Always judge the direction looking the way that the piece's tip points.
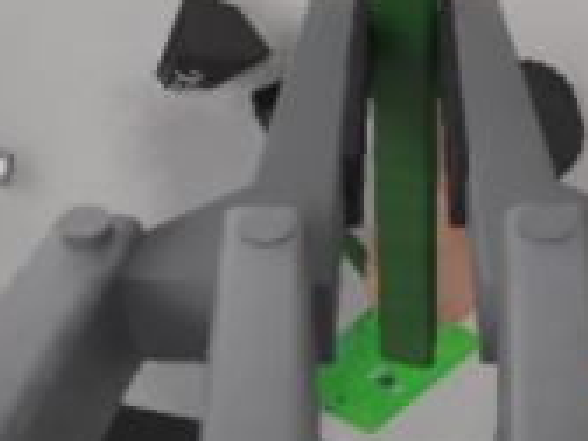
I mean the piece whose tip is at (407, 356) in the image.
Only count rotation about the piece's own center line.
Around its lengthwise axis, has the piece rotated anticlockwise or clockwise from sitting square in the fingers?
clockwise
